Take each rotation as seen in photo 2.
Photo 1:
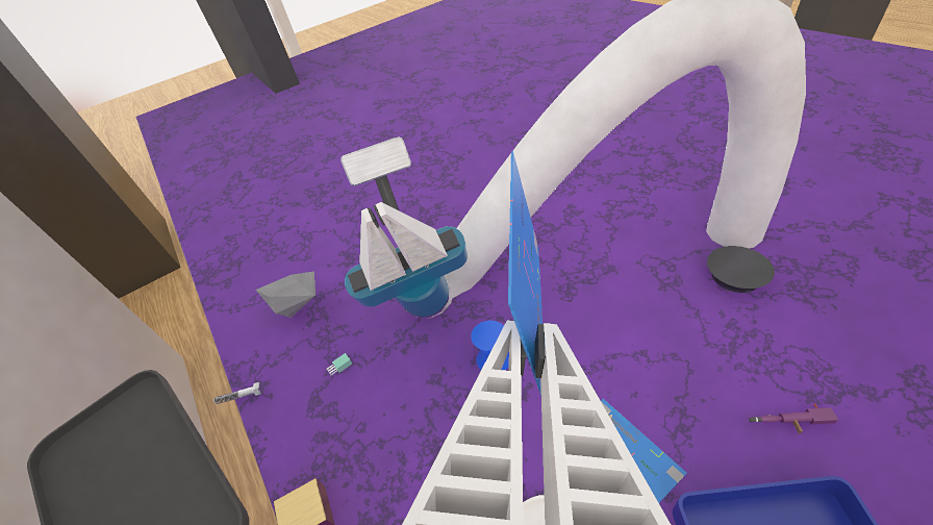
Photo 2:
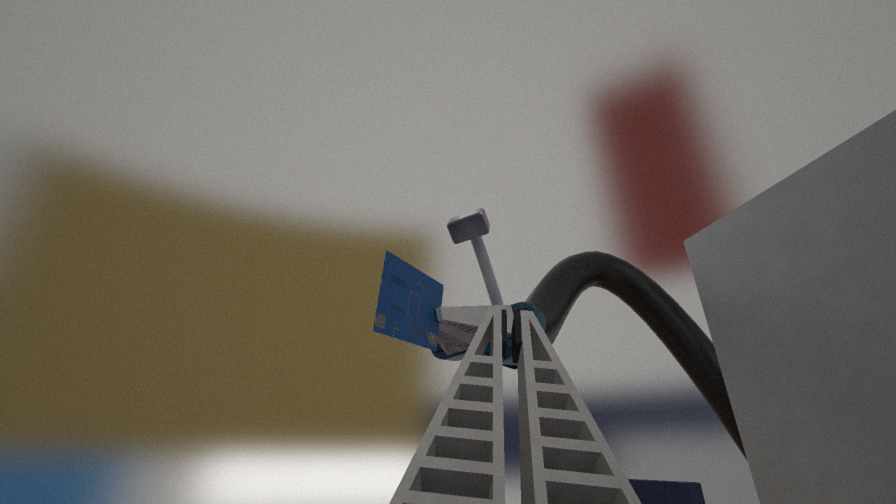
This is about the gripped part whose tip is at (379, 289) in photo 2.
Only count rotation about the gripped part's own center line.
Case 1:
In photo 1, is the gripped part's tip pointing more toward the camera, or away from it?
Away
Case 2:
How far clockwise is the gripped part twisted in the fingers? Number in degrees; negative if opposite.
+18.0
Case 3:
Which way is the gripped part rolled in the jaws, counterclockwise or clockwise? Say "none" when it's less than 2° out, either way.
Clockwise
